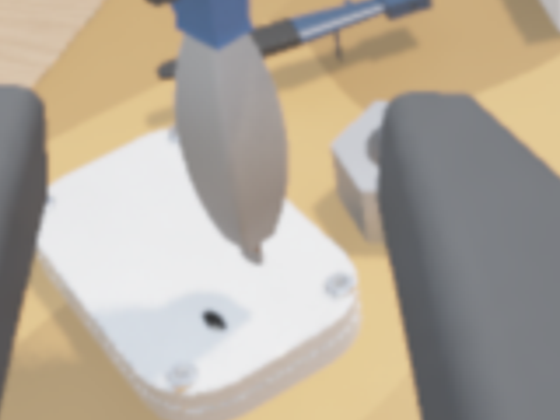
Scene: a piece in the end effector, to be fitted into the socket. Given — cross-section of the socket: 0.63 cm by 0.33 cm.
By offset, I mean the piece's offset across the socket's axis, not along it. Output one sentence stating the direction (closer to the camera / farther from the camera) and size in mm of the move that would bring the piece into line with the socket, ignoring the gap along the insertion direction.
Move it 2.2 mm closer to the camera.

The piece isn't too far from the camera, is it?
Yes, it is.

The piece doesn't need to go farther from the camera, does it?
No, it doesn't.

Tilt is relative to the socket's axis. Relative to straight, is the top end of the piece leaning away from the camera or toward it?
It leans 2 degrees away from the camera.

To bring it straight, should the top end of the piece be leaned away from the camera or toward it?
Lean it 2 degrees toward the camera.

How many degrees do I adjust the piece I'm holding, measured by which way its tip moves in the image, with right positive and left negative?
2°

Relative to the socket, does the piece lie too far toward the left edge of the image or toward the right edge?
It lies too far toward the right edge.
